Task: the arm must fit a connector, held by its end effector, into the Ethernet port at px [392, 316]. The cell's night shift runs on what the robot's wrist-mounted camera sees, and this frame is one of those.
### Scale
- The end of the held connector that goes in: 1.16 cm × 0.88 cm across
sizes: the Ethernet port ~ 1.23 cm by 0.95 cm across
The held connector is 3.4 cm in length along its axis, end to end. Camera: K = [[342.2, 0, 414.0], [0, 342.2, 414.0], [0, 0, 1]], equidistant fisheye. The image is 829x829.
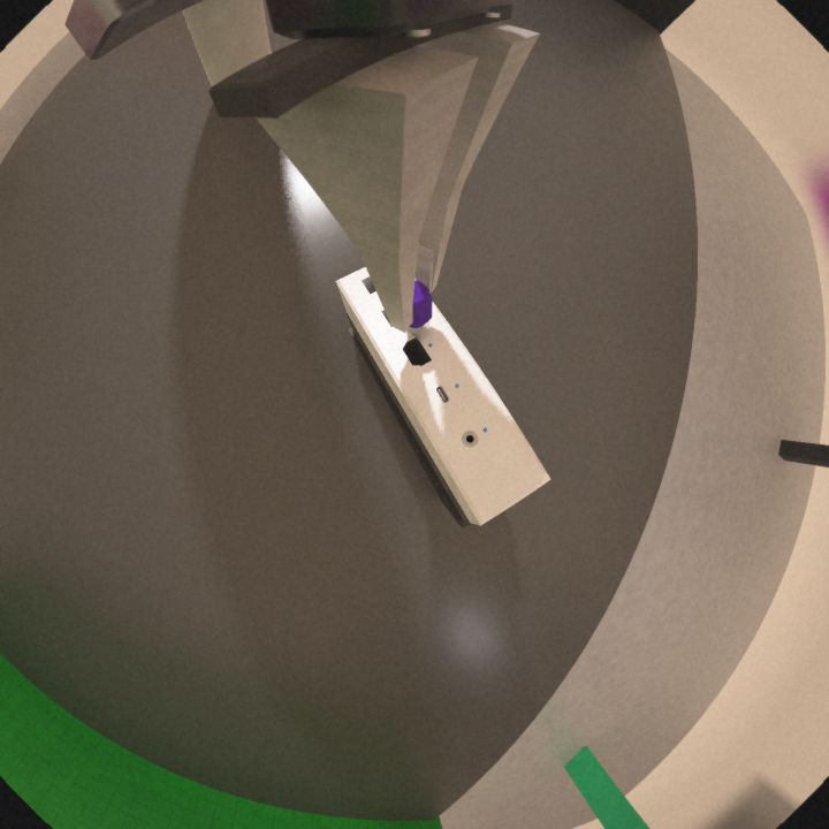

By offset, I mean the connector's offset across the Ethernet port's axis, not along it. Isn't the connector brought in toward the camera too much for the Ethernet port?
Yes

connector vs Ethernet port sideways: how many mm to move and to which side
12.7 mm, left

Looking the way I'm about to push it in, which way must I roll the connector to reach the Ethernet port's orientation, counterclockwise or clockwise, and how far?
Clockwise, 13°.

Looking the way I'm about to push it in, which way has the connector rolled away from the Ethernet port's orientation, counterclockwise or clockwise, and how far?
Counterclockwise, 13°.

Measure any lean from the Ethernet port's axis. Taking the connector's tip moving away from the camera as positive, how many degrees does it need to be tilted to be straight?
3°

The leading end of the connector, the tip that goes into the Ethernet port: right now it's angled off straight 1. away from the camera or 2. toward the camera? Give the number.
2

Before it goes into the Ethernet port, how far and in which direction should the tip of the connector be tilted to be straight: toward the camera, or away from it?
3° away from the camera
